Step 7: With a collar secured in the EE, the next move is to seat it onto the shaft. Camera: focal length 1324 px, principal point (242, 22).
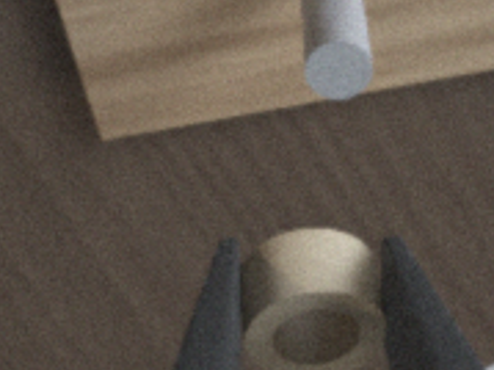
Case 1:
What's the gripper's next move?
Swing the collar's back end 4 deg left and 11 deg closer to the camera, pivoting on its leading end. Move the collar 7.3 mm right and 4.6 mm closer to the camera. Then guide it straight on.
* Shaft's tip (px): (338, 70)
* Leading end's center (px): (307, 273)
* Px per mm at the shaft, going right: 6.0
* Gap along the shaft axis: 45.7 mm
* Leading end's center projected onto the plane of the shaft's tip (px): (297, 97)
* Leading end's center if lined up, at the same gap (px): (357, 243)
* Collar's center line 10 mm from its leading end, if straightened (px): (309, 322)
